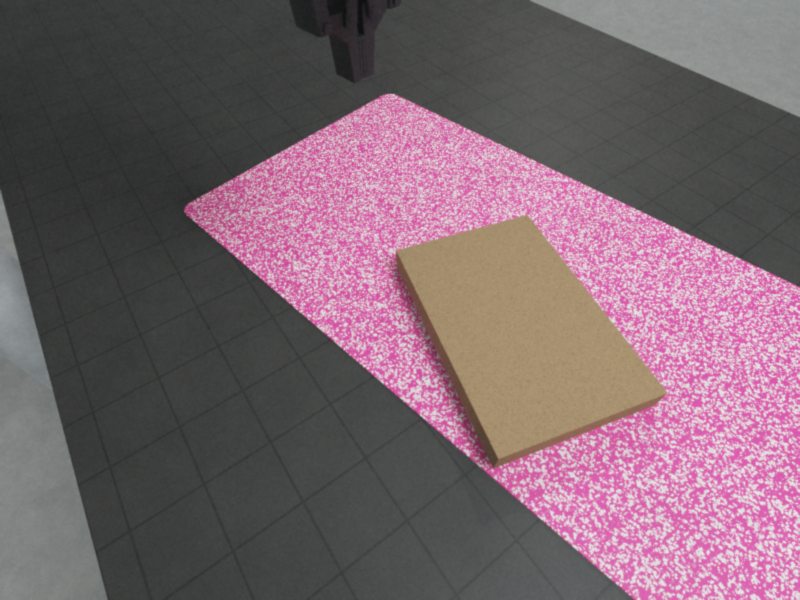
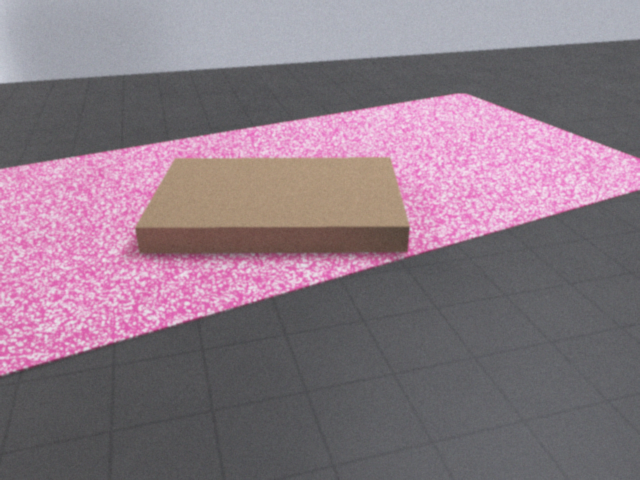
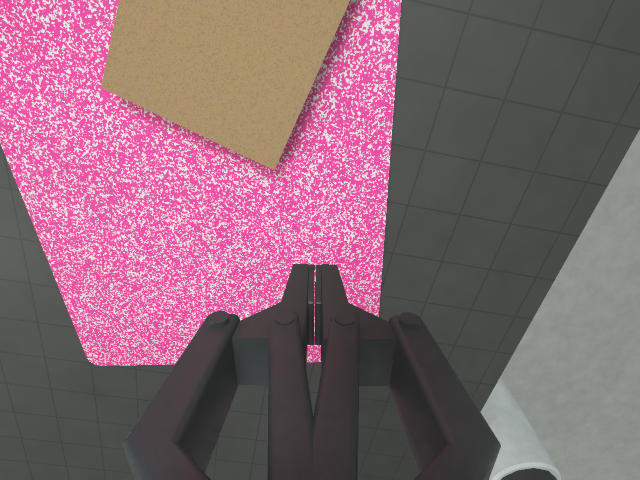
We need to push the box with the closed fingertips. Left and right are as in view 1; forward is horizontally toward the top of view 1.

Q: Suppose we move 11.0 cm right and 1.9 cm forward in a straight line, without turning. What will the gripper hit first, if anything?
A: Nothing
